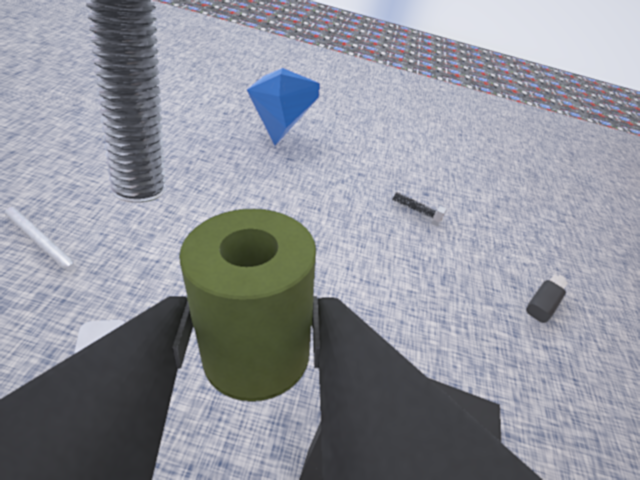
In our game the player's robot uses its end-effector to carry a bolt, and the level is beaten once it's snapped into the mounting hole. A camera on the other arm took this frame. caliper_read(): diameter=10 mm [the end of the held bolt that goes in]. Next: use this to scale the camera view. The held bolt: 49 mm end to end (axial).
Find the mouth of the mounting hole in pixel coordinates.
(249,246)
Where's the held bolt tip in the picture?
(138,190)
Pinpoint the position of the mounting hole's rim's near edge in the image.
(255,266)
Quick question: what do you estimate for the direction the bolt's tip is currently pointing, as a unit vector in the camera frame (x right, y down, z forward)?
[-0.16, 0.80, 0.57]
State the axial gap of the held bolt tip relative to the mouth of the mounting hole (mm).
3 mm
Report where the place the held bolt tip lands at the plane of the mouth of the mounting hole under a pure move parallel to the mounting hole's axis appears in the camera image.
(142,204)
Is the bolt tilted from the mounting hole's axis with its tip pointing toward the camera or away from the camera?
Toward
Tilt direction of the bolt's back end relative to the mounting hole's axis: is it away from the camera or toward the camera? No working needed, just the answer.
Away
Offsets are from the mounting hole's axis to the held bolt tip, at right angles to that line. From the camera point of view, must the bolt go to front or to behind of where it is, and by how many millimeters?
To front, 18 mm
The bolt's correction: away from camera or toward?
Toward the camera.
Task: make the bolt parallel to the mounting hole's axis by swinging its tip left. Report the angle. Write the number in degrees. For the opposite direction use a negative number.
-7.5
